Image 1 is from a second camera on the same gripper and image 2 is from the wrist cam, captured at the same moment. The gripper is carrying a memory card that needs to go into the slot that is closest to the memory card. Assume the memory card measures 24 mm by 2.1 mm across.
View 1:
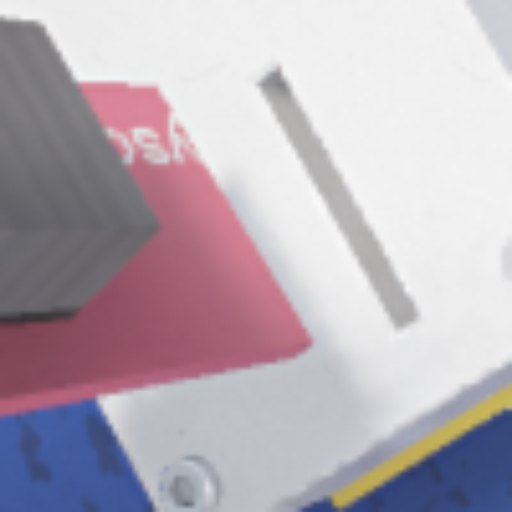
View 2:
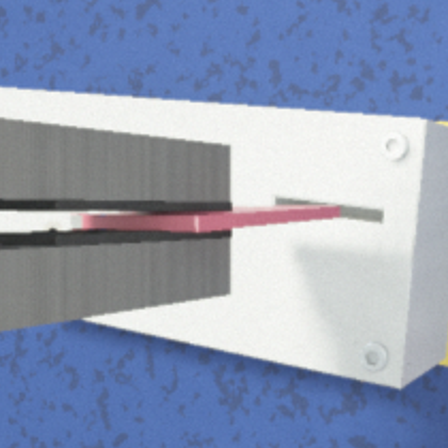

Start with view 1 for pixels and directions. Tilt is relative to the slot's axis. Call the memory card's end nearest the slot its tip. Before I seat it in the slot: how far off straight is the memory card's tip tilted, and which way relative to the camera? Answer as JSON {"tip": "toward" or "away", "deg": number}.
{"tip": "toward", "deg": 4}

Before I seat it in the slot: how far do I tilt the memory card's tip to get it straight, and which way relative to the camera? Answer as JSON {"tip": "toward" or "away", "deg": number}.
{"tip": "away", "deg": 4}

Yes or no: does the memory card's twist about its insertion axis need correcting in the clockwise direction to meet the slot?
Yes

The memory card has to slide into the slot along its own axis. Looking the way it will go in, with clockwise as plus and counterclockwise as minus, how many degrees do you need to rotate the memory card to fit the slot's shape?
+6°

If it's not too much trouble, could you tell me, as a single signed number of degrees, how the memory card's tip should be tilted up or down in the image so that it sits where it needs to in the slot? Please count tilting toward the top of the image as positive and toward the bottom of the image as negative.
+4°

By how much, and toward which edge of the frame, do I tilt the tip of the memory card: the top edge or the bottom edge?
4° toward the top edge

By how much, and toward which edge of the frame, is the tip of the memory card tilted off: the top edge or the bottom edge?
4° toward the bottom edge
